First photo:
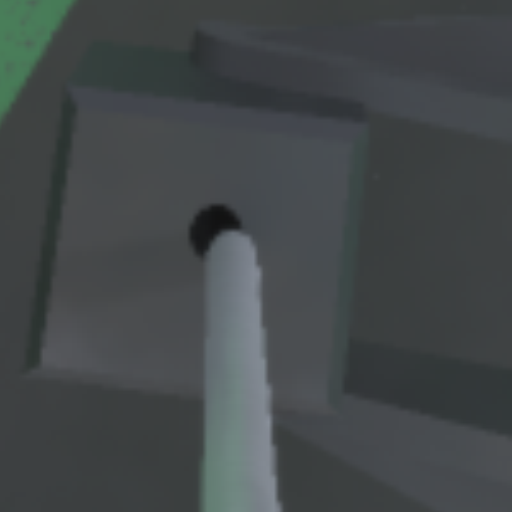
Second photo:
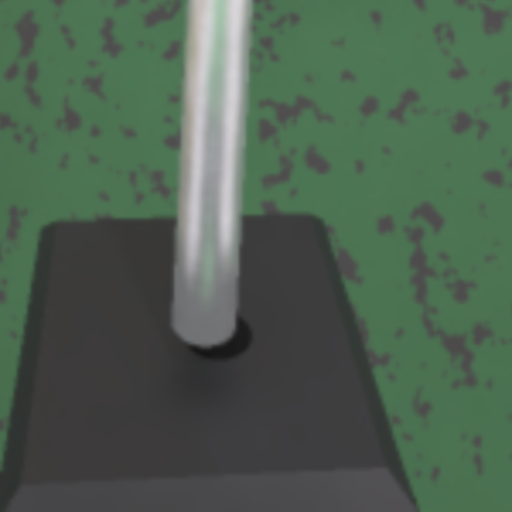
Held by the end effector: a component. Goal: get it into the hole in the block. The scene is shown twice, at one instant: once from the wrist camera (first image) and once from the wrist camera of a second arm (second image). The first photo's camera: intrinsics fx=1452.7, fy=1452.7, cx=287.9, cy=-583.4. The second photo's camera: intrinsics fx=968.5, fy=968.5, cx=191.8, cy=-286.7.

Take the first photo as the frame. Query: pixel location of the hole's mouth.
x=216, y=233
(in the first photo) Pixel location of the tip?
x=231, y=257
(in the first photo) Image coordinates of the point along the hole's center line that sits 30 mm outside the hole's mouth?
x=207, y=317
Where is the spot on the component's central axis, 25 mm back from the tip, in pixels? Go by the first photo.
x=234, y=321
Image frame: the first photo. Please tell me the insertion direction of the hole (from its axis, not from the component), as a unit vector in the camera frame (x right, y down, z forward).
[-0.01, 0.23, 0.97]
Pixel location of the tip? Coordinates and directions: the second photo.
x=203, y=322
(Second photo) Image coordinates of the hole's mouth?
x=218, y=334
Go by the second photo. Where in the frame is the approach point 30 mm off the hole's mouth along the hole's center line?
x=219, y=54
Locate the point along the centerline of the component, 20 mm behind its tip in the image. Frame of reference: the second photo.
x=213, y=133
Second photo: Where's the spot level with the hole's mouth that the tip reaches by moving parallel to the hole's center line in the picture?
x=203, y=352
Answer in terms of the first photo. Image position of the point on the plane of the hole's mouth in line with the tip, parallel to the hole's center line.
x=232, y=249
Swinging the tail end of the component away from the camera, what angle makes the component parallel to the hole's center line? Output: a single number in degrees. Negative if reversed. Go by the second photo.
1
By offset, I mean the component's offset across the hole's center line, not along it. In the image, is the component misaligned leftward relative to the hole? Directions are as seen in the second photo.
Yes
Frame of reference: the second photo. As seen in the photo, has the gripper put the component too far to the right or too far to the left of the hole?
It has put it too far to the left.
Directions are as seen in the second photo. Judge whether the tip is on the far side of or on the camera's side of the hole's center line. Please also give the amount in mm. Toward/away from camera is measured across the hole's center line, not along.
2.6 mm to the camera's side
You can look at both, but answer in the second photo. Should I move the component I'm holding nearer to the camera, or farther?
I should move it farther.
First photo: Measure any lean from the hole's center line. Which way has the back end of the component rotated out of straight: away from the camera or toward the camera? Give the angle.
Toward the camera, 2°
